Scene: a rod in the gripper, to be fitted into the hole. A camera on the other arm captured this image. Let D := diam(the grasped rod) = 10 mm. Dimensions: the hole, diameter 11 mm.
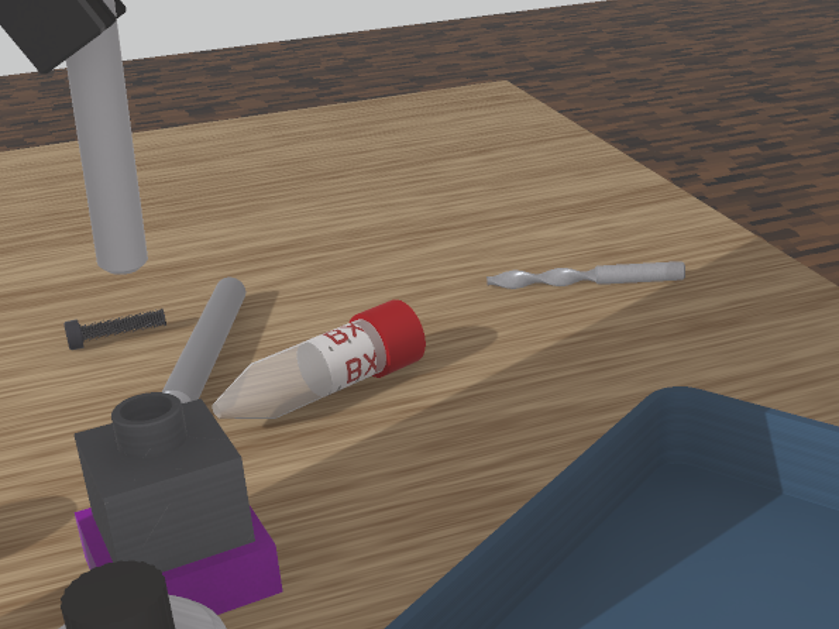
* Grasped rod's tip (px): [123, 266]
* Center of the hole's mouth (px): [146, 408]
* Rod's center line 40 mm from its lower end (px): [96, 77]
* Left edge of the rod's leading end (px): [105, 268]
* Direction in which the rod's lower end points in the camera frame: [-0.03, 0.86, 0.52]
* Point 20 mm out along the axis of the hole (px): [129, 323]
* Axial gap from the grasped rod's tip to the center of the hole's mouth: 31.0 mm

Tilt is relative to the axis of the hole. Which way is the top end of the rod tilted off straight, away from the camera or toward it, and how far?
Toward the camera, 6 degrees

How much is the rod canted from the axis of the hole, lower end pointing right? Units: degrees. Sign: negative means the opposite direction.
-3

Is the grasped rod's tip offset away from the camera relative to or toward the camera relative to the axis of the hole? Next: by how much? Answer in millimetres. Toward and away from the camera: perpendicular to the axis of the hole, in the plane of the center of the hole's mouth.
Away, 4.2 mm

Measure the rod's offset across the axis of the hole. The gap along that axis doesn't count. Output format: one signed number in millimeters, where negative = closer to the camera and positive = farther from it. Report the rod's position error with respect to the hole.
4.2
